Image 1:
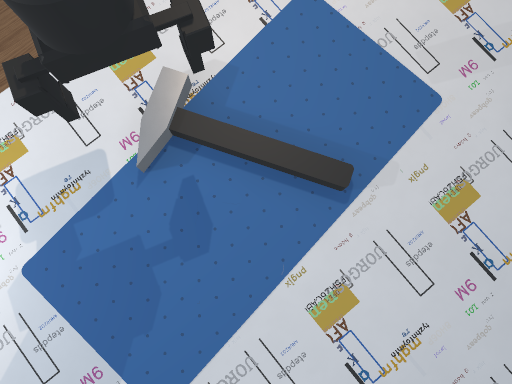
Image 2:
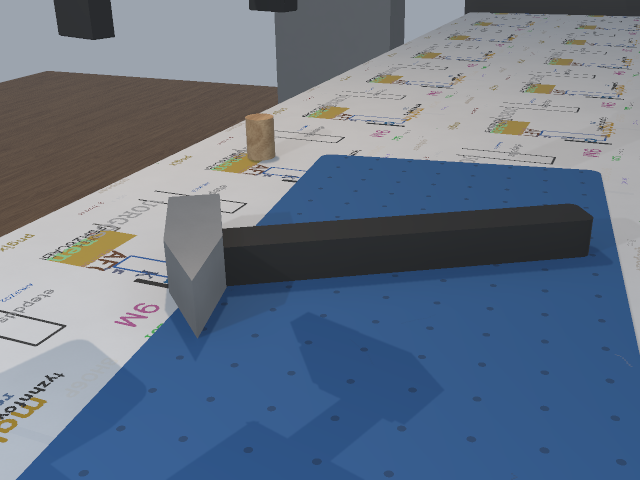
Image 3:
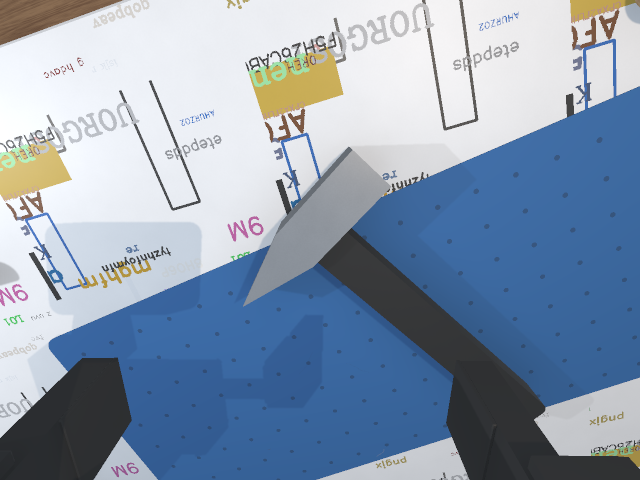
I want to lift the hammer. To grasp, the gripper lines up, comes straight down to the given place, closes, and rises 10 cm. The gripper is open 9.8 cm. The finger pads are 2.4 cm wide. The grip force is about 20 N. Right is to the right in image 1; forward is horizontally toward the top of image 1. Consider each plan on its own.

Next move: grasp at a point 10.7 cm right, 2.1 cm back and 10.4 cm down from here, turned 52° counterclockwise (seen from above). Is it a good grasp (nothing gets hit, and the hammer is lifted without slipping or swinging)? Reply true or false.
false

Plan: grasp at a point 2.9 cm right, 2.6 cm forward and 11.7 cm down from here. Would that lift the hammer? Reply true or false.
false

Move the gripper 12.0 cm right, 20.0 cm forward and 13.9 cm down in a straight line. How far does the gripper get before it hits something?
About 26.2 cm
